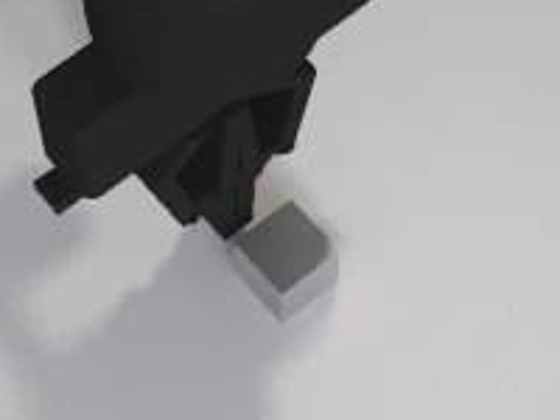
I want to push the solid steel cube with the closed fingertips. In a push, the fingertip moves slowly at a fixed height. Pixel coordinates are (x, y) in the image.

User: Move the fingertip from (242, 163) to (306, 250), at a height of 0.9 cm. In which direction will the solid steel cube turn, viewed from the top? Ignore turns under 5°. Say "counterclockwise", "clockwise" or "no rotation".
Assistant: clockwise
